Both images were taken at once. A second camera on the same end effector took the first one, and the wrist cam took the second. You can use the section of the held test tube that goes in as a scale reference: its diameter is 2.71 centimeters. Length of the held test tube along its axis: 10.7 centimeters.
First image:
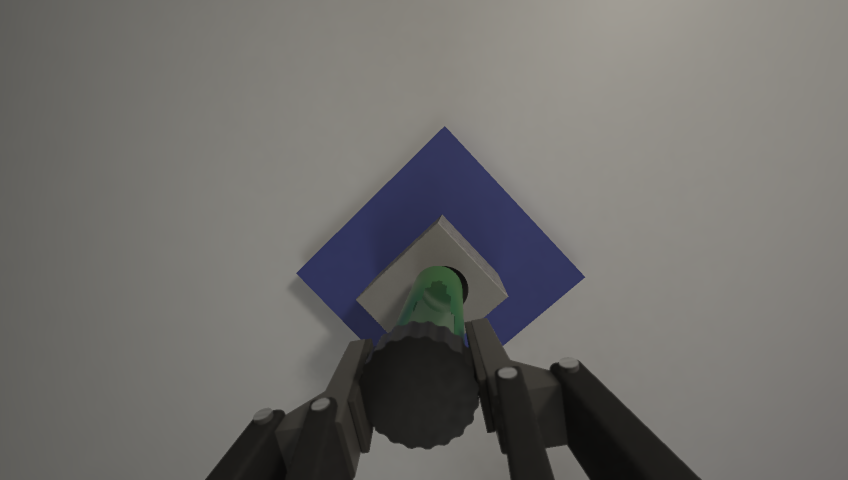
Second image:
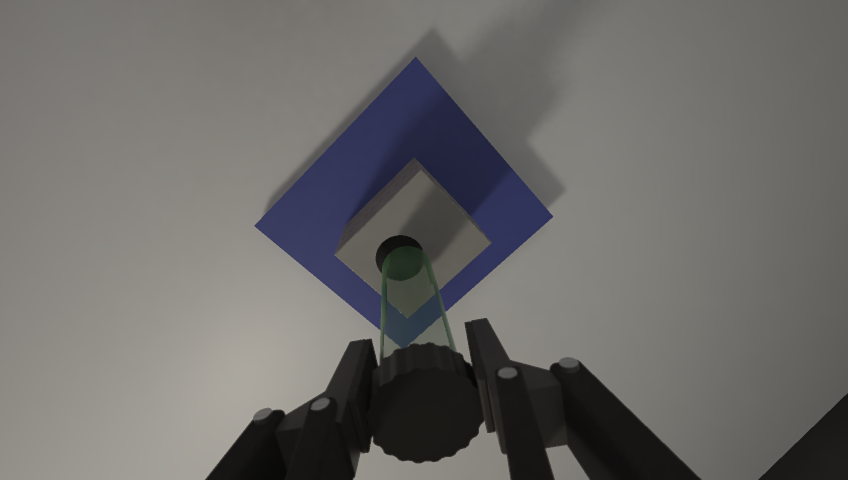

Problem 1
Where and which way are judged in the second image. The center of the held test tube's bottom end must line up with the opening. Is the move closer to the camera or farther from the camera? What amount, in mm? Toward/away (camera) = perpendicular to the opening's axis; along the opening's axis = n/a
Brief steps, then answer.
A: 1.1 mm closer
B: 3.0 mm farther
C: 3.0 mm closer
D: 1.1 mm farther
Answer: The second image: tip at [407, 268], opening at [400, 258]
The first image: tip at [437, 289], opening at [444, 289]
Let g be the gap along the axis, d the offset away from the second image's camera, and s the offset to the right in the second image
s ≈ 3.1 mm
In the second image it looks 6.0 mm out along the axis: 0.36 g + 0.93 d - 0.02 s = 6.0
In the first image it looks 0.3 mm out along the axis: 0.27 g - 0.94 d + 0.19 s = 0.3
Solving: g = 9.2 mm, d = 3.0 mm
=> C

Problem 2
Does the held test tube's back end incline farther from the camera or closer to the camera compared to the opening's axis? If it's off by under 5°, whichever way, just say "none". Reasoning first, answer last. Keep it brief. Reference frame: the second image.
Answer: If it were straight, the held test tube would be seen about 23° from end-on
It's seen about 23° from end-on
Its back end leans 23 - 23 = 0°
=> none

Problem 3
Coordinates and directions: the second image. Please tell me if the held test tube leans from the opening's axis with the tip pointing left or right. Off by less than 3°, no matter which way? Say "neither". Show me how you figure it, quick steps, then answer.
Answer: Tip at [407, 268]
50 mm back along its center line: [412, 314]
If it were straight, that would be at [412, 314]
The difference has a component of 0.0 px right
At about 2.36 px/mm, that's 0.0 / 2.36 = 0.0 mm
Its back end leans asin(0.0 / 50) = 0° that way
=> neither
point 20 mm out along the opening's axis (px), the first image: [443, 299]
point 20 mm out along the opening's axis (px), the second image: [401, 272]
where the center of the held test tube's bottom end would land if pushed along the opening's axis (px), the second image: [406, 262]
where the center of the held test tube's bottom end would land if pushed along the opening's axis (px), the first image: [438, 285]

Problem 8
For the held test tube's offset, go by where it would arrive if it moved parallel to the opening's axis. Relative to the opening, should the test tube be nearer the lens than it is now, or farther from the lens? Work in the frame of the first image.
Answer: Farther

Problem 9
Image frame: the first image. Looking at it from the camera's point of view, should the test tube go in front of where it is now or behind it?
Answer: behind
